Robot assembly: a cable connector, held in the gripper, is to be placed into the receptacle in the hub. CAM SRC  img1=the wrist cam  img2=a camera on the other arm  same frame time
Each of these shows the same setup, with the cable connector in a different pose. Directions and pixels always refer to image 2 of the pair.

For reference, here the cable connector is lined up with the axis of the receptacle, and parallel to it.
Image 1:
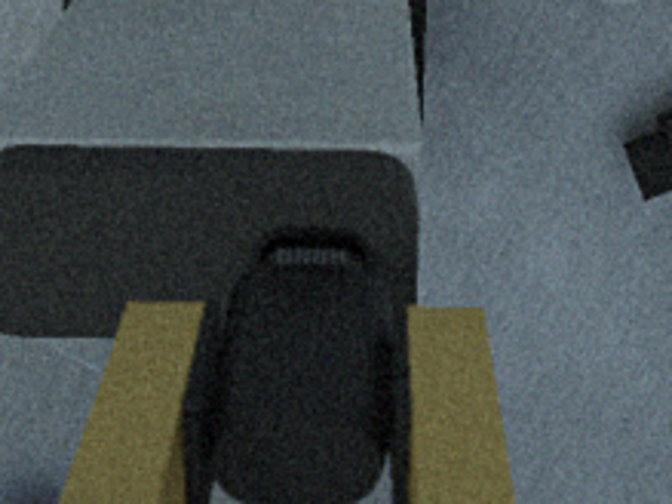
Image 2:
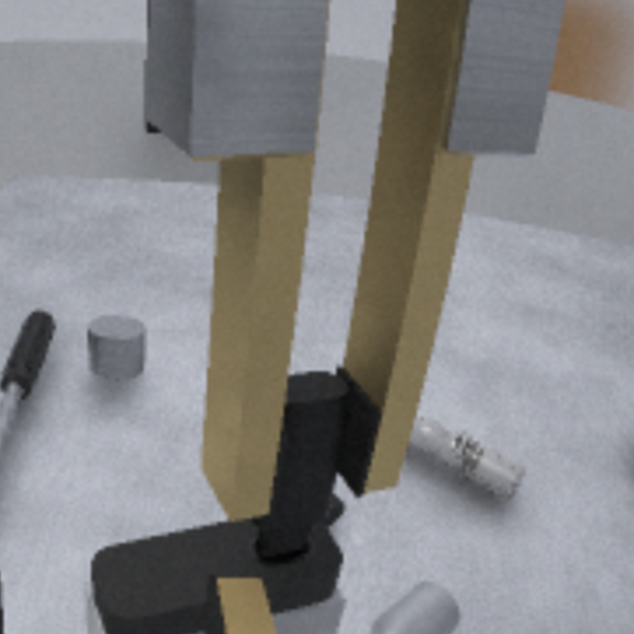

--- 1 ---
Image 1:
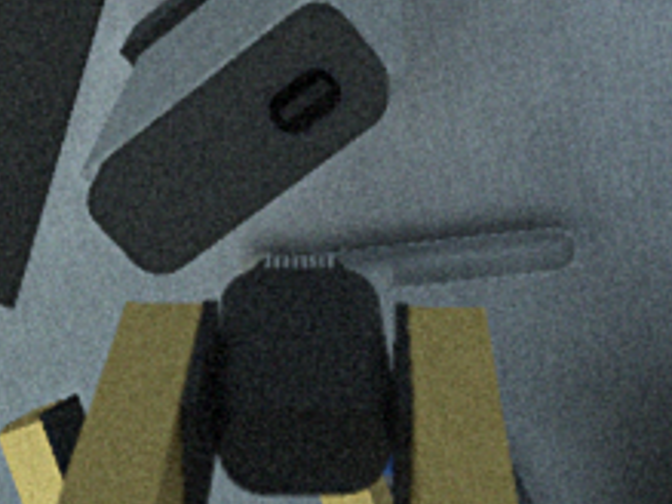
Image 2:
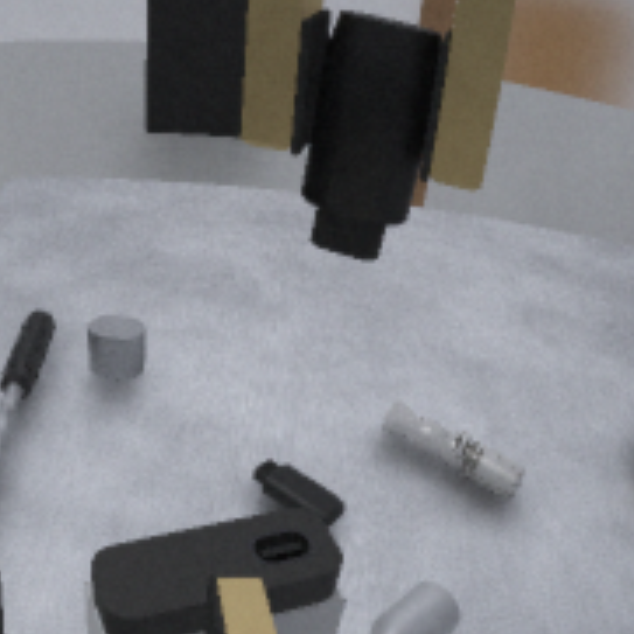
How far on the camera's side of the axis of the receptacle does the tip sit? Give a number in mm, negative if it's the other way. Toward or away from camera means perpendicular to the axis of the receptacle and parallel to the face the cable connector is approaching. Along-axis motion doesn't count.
-1.3
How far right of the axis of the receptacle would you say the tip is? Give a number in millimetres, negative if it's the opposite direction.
2.4
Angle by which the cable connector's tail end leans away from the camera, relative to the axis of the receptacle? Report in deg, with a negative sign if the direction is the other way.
3
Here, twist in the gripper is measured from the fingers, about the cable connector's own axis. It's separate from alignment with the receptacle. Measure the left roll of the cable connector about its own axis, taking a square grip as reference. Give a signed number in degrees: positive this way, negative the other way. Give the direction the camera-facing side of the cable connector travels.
0
